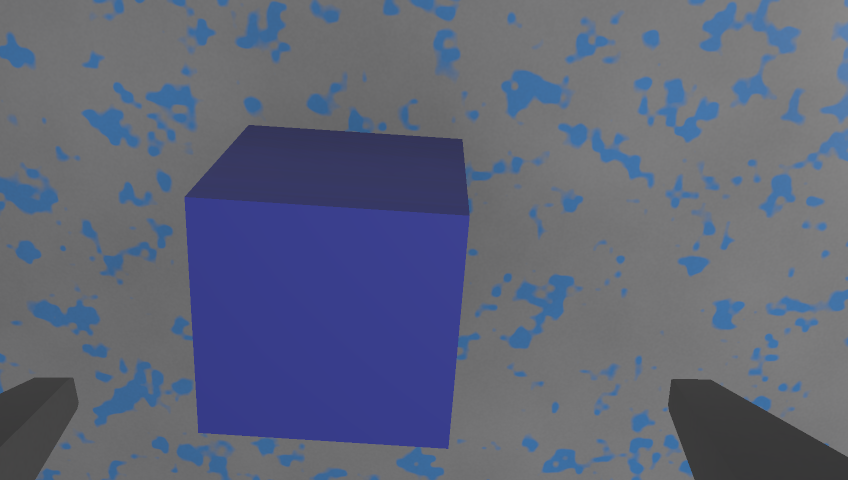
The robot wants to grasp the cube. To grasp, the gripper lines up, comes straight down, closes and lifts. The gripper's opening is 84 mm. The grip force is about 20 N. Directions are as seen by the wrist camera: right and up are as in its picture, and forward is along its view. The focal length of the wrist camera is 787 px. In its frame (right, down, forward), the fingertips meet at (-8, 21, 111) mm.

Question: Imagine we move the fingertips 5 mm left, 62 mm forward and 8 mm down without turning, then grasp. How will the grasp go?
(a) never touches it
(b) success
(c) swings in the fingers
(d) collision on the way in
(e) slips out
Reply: b
